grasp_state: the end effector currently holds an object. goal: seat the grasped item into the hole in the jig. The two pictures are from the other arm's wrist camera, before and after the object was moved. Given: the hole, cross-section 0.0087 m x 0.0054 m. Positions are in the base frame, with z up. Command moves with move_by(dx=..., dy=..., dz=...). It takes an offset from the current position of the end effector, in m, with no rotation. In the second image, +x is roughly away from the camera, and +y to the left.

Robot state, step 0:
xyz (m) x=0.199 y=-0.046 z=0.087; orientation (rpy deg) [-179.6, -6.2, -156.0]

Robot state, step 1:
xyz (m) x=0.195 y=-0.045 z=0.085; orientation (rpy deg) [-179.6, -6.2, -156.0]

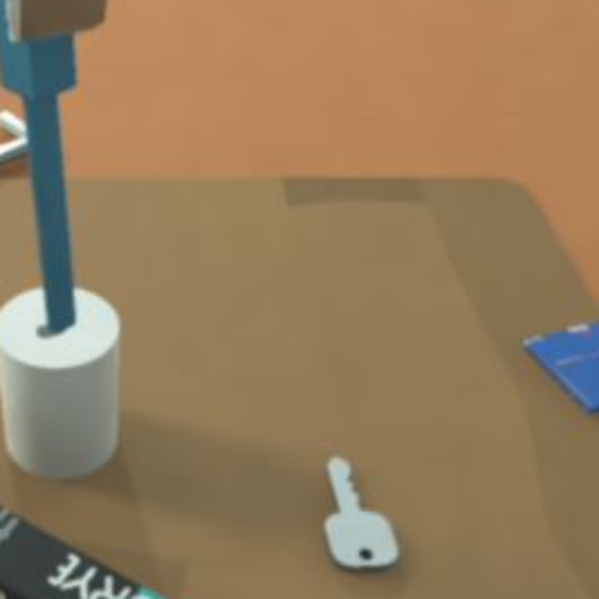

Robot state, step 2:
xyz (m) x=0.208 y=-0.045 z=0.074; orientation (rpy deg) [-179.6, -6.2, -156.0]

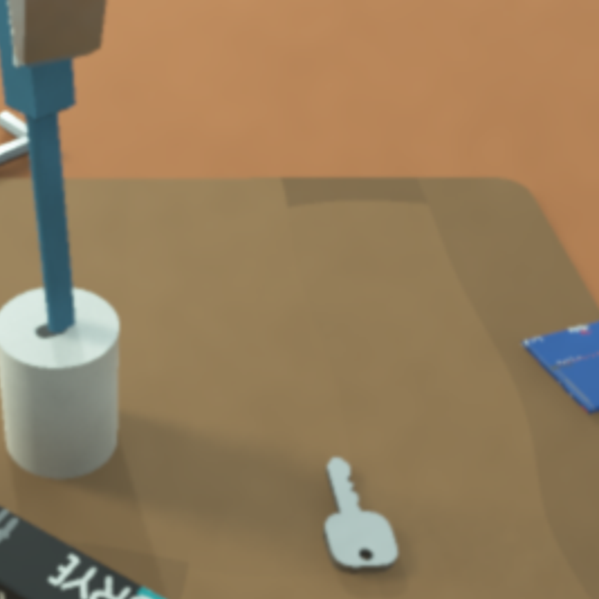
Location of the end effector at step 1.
x=0.195 y=-0.045 z=0.085
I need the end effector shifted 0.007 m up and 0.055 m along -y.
move_by(dx=0.000, dy=-0.055, dz=0.007)
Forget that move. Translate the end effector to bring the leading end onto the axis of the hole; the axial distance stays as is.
move_by(dx=-0.001, dy=0.003, dz=0.000)
